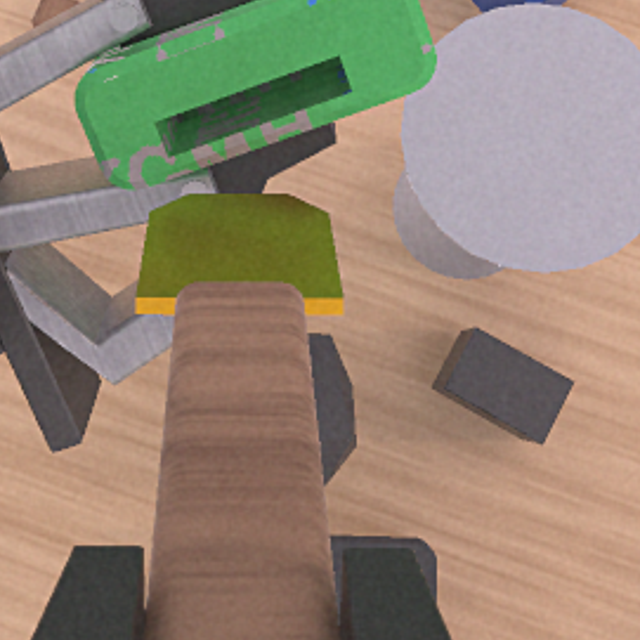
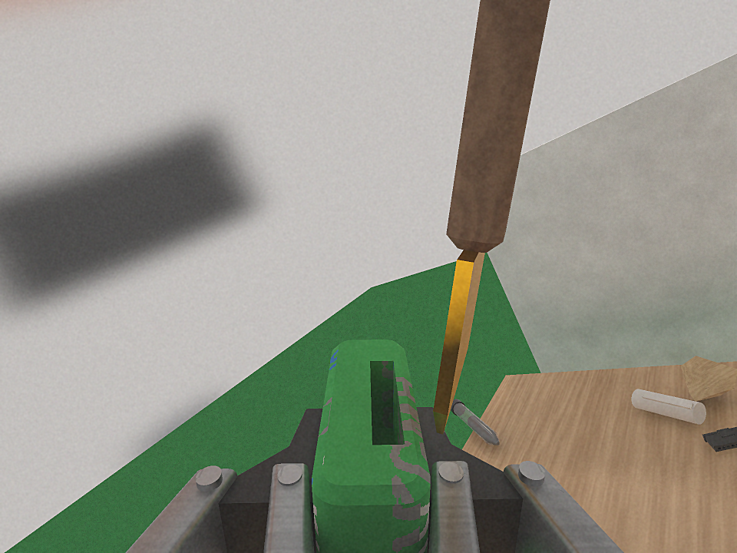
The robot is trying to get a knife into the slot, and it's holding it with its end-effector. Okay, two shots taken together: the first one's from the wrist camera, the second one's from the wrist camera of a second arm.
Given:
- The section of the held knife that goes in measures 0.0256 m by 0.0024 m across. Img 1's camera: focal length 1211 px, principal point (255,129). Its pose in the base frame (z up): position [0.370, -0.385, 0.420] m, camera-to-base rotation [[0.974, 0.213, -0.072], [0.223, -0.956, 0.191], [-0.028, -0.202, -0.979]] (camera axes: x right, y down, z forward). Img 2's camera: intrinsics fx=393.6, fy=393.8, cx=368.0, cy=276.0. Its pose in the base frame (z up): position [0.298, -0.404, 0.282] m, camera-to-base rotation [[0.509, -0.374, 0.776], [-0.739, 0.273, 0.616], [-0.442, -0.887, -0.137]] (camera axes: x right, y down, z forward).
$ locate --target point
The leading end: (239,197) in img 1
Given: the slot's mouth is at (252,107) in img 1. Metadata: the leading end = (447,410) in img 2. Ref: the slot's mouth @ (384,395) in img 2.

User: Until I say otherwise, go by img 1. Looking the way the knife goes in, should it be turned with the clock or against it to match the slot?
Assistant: Against it
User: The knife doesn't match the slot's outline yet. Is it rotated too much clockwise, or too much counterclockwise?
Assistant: It's rotated too much clockwise.
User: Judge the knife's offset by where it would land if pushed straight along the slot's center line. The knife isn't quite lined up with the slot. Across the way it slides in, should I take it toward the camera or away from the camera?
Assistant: toward
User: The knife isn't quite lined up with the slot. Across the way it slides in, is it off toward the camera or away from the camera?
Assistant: away
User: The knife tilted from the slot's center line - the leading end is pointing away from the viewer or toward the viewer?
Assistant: toward
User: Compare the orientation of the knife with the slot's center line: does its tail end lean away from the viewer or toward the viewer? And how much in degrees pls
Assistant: away, 4.9°
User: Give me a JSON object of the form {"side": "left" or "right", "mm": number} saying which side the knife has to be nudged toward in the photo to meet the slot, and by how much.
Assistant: {"side": "right", "mm": 0.8}
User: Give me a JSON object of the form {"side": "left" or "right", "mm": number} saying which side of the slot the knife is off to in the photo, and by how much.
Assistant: {"side": "left", "mm": 0.8}
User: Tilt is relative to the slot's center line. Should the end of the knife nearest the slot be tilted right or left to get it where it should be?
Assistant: right
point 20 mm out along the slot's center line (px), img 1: (249,144)
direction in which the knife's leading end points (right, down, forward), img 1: [-0.01, -0.35, 0.94]
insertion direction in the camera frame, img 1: [0.02, -0.26, 0.96]
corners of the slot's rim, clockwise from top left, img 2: (370,361), (393,360), (404,444), (372,445)
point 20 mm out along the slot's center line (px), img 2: (384,309)
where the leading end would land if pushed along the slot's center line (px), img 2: (446,415)
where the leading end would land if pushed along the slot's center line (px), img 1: (239,194)
